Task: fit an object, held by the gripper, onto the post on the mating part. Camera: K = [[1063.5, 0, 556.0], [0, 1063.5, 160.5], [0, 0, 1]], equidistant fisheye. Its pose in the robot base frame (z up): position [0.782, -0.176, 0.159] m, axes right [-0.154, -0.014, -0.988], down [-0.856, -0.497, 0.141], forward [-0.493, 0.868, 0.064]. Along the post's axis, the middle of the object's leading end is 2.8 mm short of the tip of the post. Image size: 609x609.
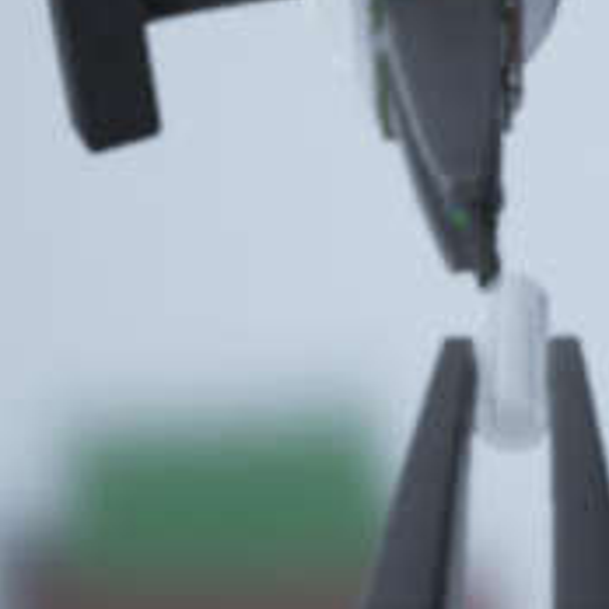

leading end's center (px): (514, 301)
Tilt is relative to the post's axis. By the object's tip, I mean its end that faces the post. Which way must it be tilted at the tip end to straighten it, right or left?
left
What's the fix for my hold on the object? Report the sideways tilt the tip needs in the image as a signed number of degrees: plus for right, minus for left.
-8°
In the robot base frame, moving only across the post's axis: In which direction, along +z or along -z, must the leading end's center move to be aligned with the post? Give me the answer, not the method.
+z
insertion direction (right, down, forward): [-0.15, -0.45, 0.88]
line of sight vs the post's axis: 34 degrees
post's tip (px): (490, 284)
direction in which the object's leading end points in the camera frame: [-0.01, -0.46, 0.89]
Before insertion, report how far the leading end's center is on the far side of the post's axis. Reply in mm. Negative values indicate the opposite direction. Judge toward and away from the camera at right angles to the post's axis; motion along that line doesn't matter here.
2.0
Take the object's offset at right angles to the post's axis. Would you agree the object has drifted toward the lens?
No
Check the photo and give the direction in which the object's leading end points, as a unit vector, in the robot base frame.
[-0.04, 1.00, 0.01]
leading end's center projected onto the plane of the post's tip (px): (512, 291)
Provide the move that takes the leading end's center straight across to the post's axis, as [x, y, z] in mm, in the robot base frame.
[2.1, -0.4, 3.1]
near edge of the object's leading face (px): (509, 273)
